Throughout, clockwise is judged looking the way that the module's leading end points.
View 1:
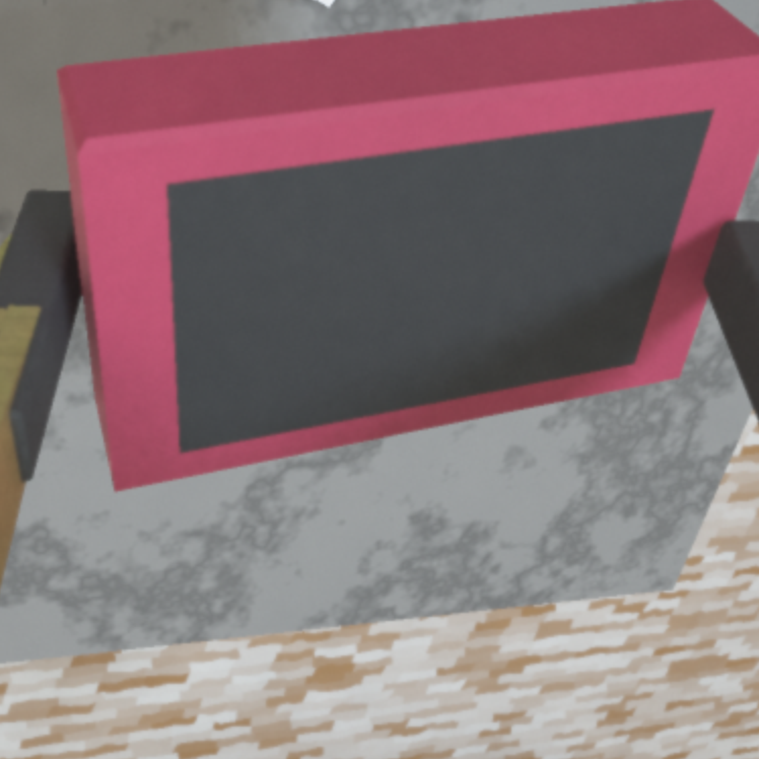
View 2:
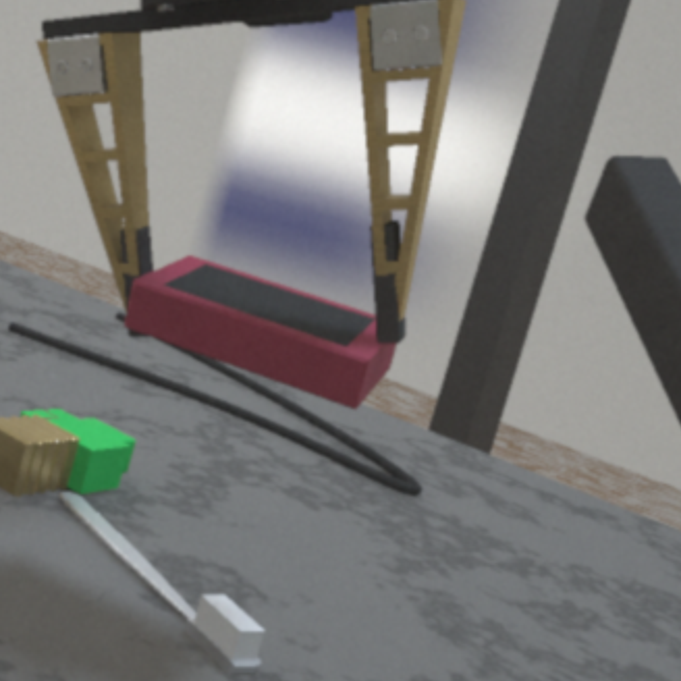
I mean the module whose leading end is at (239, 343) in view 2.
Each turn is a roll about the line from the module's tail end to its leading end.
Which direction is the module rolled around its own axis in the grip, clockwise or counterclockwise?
Counterclockwise
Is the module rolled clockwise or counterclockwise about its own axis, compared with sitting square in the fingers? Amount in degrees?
Counterclockwise, 17.8°
